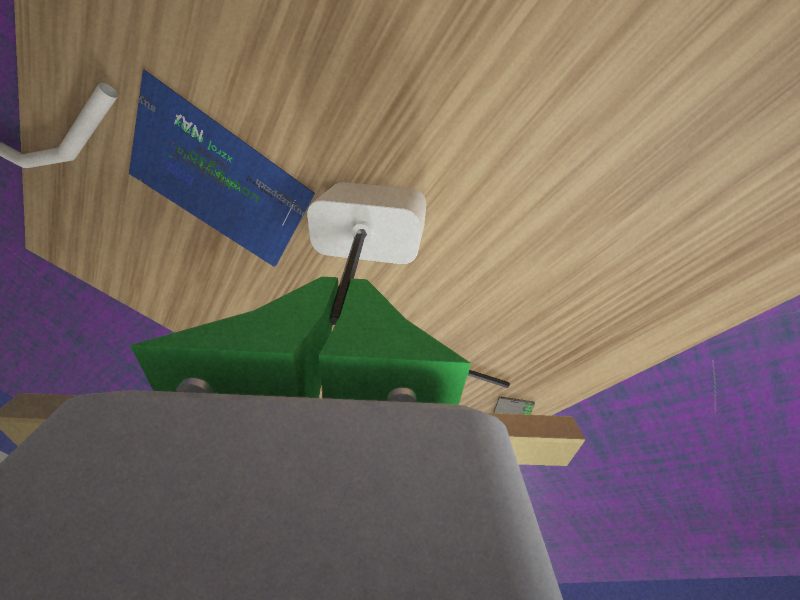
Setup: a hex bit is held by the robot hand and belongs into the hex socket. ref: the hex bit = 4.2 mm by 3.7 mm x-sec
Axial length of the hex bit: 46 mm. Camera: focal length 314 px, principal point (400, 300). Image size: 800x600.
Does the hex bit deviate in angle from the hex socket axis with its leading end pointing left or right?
Left

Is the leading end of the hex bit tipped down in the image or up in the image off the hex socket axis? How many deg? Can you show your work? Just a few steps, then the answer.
Leading end at (359, 237)
30 mm back along its center line: (345, 285)
If it were straight, that would be at (335, 273)
The difference has a component of 11.9 px down in the image
At about 2.66 px/mm, that's 11.9 / 2.66 = 4.5 mm
Its back end leans asin(4.5 / 30) = 9° that way, so its leading end points up in the image
Final answer: 9 degrees up

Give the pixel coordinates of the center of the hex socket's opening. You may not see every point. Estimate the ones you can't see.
(361, 233)

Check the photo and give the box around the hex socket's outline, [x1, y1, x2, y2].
[356, 228, 366, 238]

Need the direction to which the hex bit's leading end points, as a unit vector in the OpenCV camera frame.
[0.06, -0.68, 0.73]

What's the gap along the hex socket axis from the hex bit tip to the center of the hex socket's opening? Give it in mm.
3.0 mm

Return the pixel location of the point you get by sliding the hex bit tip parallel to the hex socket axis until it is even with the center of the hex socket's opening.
(361, 234)
